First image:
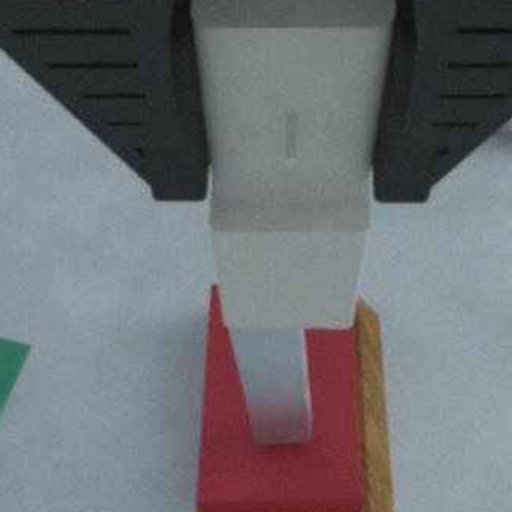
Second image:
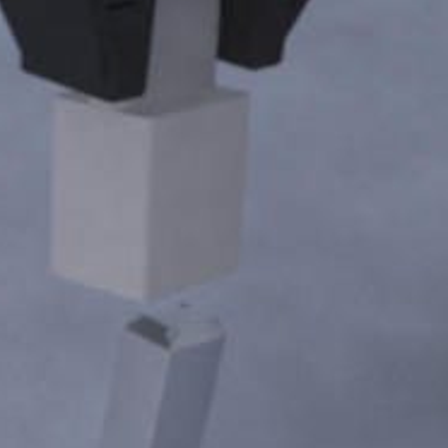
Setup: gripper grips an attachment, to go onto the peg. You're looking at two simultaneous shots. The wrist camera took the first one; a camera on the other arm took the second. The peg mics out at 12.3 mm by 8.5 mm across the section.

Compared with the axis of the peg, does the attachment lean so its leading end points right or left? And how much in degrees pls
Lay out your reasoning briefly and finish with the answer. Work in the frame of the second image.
Leading end at (145, 271)
30 mm back along its center line: (154, 37)
If it were straight, that would be at (192, 42)
The difference has a component of 38.1 px left
At about 8.25 px/mm, that's 38.1 / 8.25 = 4.6 mm
Its rear end leans asin(4.6 / 30) = 9° that way, so its leading end points right
Final answer: right, 9°
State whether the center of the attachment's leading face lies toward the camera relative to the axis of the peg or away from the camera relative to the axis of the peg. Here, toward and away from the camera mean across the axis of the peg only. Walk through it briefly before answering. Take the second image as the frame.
The second image: leading end at (145, 271), peg at (178, 317)
The first image: leading end at (288, 284), peg at (262, 294)
Let g be the gap along the axis, d the offset away from the second image's camera, and s the offset to the right in the second image
s ≈ -5.5 mm
In the second image it looks 4.8 mm out along the axis: 0.93 g + 0.36 d = 4.8
In the first image it looks 4.3 mm across the axis (right is positive): -0.89 d - 0.46 s = 4.3
Solving: g = 5.9 mm, d = -2.0 mm
Final answer: toward
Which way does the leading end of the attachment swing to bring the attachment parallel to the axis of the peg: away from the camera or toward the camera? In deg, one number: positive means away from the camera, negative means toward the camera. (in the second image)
1
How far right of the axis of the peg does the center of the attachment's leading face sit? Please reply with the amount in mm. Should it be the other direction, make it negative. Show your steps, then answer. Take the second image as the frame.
Leading end at (145, 271), peg at (178, 317)
Gap along the axis ≈ 6.0 mm
Pushed straight on, it lands at (136, 313)
Its miss has a component of 41.9 px left
Scale that way ≈ 7.64 px/mm
Offset = 41.9 / 7.64 = 5.5 mm
Final answer: -5.5
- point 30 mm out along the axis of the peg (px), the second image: (227, 95)
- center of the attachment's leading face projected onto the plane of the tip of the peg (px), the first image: (291, 308)
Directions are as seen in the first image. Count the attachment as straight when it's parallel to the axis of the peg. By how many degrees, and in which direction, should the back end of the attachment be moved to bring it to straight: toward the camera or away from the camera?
8°, away from the camera
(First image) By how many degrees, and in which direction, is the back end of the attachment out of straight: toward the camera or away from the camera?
8°, toward the camera
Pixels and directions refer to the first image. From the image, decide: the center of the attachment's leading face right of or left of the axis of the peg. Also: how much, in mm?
right, 4.4 mm
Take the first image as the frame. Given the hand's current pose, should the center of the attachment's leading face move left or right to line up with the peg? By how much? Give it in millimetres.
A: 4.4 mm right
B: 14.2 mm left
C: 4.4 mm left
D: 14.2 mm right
C
